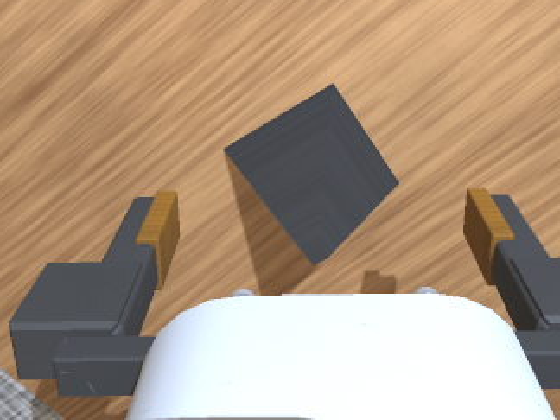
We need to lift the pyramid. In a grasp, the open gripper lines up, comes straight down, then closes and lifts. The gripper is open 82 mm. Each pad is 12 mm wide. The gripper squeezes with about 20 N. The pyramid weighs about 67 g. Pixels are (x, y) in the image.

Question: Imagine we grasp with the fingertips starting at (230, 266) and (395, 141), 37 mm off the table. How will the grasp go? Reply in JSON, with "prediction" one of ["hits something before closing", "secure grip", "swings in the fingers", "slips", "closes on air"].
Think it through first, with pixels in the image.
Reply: Way in: clear.
The fingers overlap it by 26 mm from their tips.
Width at the pads: 27 mm
Once gripped, the pads press on it about 25° from head-on.
Weight: about 67 g
Center of mass: (313, 186), 4 mm horizontally from the middle of where it's gripped
The pads can hold that.
Answer: {"prediction": "secure grip"}
